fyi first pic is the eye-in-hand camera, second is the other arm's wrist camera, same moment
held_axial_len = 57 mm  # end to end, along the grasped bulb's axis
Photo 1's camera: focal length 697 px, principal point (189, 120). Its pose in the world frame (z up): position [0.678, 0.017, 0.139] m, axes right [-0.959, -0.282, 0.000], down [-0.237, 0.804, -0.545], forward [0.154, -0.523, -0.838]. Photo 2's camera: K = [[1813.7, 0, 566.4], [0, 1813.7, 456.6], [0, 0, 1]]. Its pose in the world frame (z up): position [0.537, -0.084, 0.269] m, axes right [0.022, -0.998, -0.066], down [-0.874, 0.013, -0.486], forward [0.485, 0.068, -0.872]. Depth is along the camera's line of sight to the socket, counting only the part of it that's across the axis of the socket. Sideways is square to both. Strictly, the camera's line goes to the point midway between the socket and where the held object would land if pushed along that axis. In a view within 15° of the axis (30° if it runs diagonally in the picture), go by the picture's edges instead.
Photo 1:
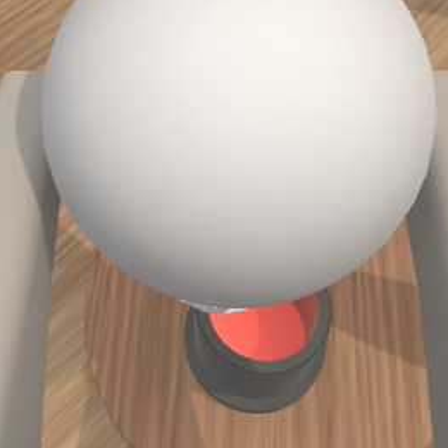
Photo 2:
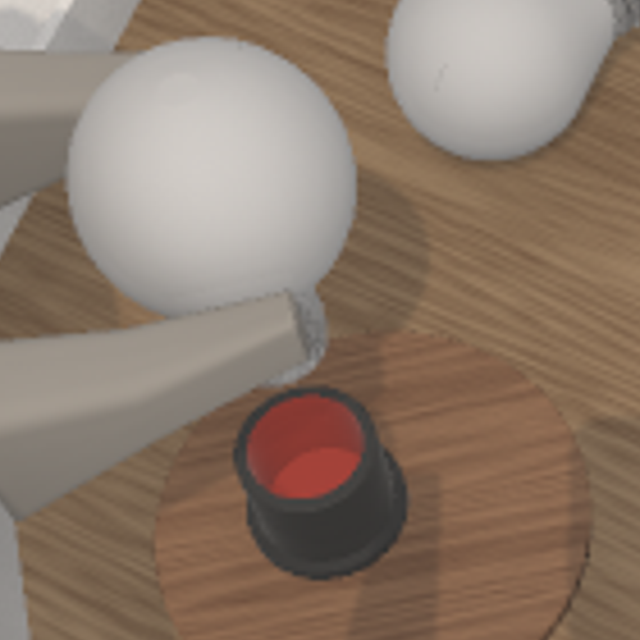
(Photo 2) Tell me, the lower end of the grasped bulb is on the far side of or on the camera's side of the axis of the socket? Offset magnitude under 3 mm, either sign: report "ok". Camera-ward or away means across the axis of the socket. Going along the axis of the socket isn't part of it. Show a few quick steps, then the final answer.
Photo 2: lower end at (274, 342), socket at (305, 446)
Photo 1: lower end at (220, 260), socket at (263, 304)
Let g be the gap along the axis, d the offset away from photo 2's camera, and s the offset to the right in photo 2
s ≈ 1.4 mm
In photo 2 it looks 16.3 mm out along the axis: 0.53 g + 0.85 d = 16.3
In photo 1 it looks 4.1 mm out along the axis: 0.33 g - 0.4 d + 0.86 s = 4.1
Solving: g = 18.2 mm, d = 7.8 mm
Answer: Far side
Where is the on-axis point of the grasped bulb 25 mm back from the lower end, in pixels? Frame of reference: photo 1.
(228, 178)
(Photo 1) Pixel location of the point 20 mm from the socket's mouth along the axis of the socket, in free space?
(275, 258)
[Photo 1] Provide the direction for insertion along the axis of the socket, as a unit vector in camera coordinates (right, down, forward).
[0.00, 0.55, 0.84]
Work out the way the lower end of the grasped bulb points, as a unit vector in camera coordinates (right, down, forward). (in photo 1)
[0.00, 0.55, 0.84]
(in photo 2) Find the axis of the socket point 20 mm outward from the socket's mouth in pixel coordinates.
(279, 380)
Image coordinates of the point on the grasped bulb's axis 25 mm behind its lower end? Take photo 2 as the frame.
(237, 244)
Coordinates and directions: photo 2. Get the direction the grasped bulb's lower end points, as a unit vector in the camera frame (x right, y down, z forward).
[0.07, 0.49, 0.87]
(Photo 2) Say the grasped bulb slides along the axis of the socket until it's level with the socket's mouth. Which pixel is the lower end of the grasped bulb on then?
(298, 404)
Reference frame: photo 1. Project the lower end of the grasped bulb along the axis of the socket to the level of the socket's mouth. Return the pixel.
(216, 301)
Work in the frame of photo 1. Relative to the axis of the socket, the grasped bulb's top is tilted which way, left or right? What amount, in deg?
0 degrees
